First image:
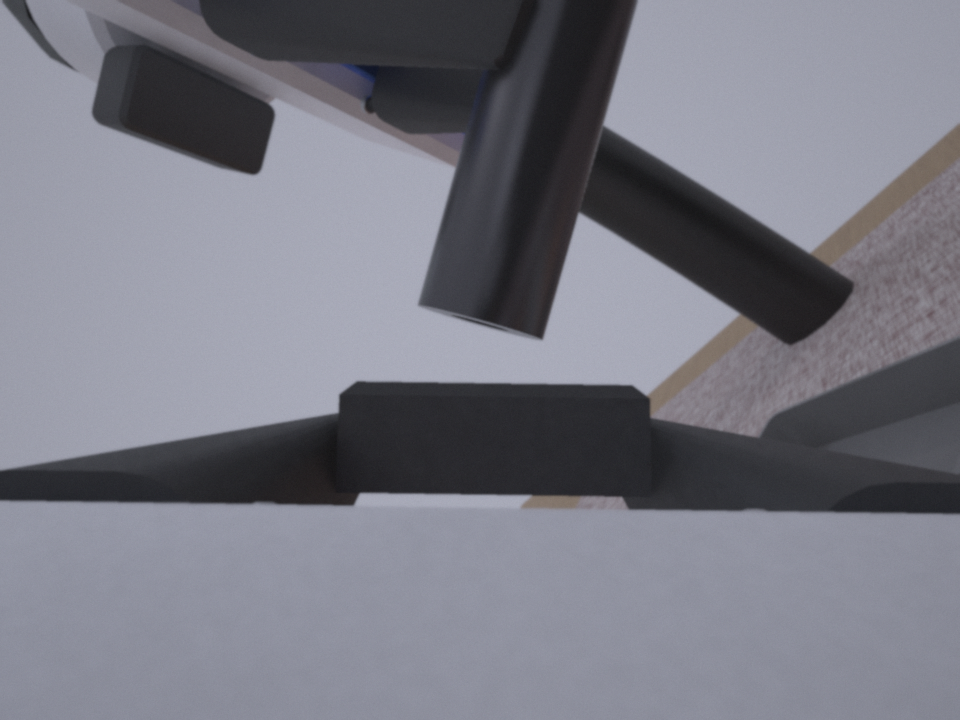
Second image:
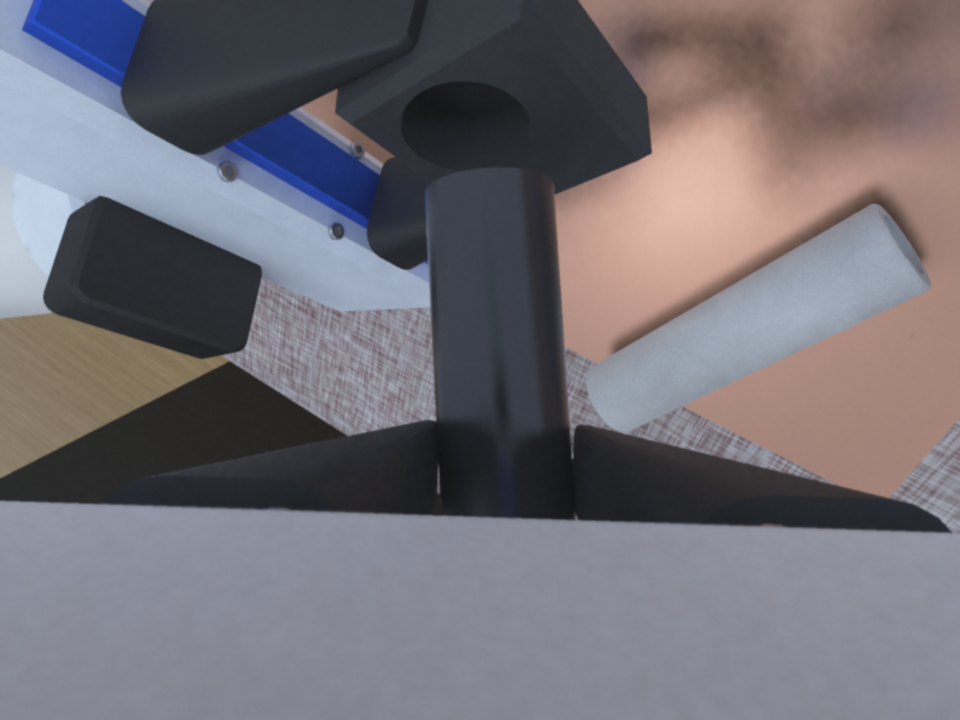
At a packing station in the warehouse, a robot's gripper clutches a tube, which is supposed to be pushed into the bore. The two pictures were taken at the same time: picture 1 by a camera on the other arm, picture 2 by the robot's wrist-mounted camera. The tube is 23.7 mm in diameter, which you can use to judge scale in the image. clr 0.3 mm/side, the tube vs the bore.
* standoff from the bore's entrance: 12.1 mm
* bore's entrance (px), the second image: (465, 130)
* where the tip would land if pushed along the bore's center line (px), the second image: (489, 137)
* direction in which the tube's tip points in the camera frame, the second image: [-0.06, -1.00, 0.07]
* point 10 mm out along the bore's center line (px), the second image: (464, 175)
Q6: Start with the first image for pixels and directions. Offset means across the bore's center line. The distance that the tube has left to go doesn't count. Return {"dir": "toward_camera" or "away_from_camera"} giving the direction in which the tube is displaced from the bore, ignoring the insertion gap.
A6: {"dir": "away_from_camera"}
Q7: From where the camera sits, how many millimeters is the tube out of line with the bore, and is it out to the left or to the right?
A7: 4.4 mm, to the right
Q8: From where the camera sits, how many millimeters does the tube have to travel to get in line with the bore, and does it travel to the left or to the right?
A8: 4.4 mm, to the left
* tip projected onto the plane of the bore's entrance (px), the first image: (479, 389)
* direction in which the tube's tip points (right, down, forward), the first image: [-0.27, 0.96, 0.01]
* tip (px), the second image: (489, 191)
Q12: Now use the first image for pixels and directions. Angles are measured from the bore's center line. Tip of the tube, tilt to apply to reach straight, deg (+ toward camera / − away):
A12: 7°
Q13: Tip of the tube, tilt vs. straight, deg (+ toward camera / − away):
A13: -7°
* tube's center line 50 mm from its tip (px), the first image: (554, 57)
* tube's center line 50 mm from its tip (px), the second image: (505, 466)
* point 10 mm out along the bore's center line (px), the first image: (455, 332)
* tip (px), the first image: (480, 323)
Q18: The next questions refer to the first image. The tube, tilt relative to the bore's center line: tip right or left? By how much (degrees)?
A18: left, 15 deg
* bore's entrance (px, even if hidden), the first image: (454, 388)
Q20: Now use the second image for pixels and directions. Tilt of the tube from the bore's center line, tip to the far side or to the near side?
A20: near side
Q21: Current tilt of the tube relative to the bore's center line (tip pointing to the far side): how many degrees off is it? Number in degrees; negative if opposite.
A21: -16
